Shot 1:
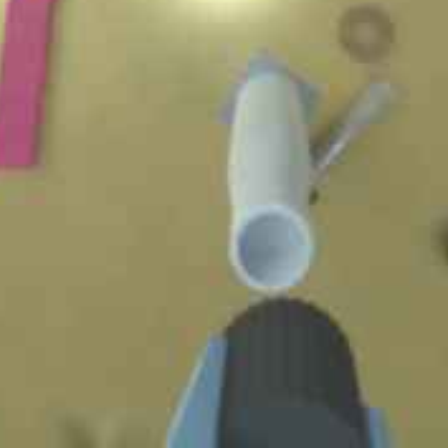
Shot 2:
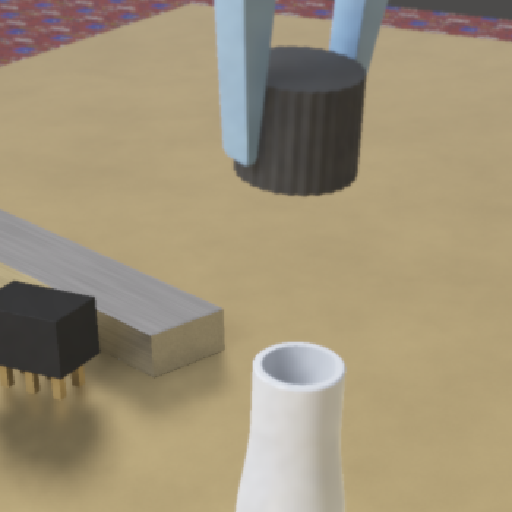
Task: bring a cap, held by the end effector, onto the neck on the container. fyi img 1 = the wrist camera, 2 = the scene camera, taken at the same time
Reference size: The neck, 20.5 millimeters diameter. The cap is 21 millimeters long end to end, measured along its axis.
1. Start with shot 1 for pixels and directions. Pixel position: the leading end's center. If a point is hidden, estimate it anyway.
(282, 373)

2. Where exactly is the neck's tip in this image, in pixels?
(271, 248)

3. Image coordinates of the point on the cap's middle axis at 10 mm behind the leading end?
(283, 422)

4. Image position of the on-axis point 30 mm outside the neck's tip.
(273, 335)

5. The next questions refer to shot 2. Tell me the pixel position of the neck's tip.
(299, 364)

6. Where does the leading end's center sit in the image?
(295, 169)

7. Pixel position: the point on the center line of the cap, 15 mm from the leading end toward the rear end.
(299, 98)

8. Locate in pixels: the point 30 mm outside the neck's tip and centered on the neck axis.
(306, 241)

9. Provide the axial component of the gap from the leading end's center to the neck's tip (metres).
0.0447

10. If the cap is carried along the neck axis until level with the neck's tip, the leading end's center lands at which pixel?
(285, 358)

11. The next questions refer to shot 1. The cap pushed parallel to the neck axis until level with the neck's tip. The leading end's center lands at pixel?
(277, 232)

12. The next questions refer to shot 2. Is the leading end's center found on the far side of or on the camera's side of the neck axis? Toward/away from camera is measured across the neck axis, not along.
far side

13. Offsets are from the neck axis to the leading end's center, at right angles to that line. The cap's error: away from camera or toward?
Away from the camera.

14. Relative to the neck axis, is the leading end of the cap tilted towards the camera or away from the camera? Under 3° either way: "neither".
neither

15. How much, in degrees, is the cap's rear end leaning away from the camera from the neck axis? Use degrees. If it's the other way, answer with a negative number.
-1
